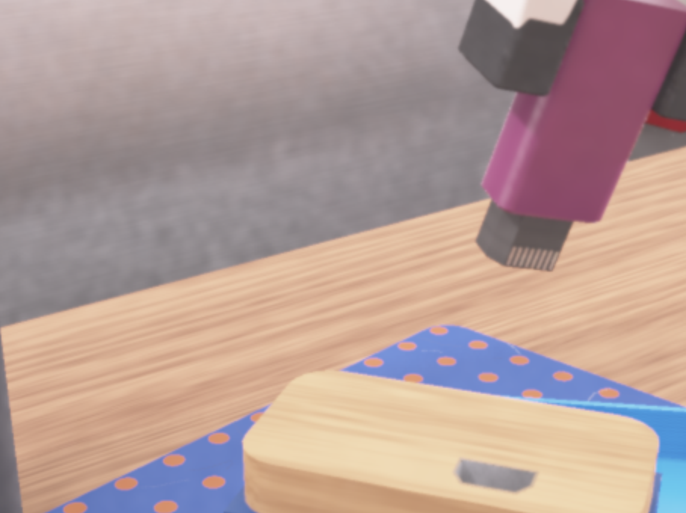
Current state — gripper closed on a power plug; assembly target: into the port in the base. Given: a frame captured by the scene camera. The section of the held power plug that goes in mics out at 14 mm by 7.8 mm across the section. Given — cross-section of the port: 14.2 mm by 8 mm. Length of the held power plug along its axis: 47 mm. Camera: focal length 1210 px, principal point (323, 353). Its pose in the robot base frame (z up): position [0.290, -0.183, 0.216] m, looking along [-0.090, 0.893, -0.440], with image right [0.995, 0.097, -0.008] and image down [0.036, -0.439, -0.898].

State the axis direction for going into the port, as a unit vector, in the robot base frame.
[0.00, 0.00, -1.00]
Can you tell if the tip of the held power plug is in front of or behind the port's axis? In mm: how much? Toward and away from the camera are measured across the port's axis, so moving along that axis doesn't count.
1.6 mm behind
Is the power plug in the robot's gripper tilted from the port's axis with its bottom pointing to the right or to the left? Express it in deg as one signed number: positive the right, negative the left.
-17
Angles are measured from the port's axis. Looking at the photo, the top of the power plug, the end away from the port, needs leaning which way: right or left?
left
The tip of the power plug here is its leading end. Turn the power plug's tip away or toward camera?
toward
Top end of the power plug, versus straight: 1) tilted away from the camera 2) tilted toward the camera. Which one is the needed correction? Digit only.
1
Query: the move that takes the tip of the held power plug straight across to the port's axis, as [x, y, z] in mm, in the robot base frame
[-1.9, -1.4, 0.0]
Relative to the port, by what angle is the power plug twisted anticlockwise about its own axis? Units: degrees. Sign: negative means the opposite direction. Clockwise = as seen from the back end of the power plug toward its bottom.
38
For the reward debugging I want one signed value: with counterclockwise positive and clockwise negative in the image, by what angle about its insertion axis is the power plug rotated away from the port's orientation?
38°
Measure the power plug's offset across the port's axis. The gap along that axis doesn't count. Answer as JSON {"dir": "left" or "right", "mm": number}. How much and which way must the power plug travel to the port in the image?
{"dir": "left", "mm": 1.8}
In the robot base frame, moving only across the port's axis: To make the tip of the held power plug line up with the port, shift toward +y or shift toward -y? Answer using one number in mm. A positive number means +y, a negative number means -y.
-1.4
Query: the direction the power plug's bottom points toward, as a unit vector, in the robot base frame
[-0.29, 0.06, -0.96]
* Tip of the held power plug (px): (518, 258)
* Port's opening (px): (493, 476)
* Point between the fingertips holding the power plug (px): (583, 88)
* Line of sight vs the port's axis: 58 degrees
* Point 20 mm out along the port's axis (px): (499, 381)
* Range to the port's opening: 22.9 cm
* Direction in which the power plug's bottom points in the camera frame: [-0.27, 0.82, 0.50]
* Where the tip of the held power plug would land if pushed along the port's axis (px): (503, 473)
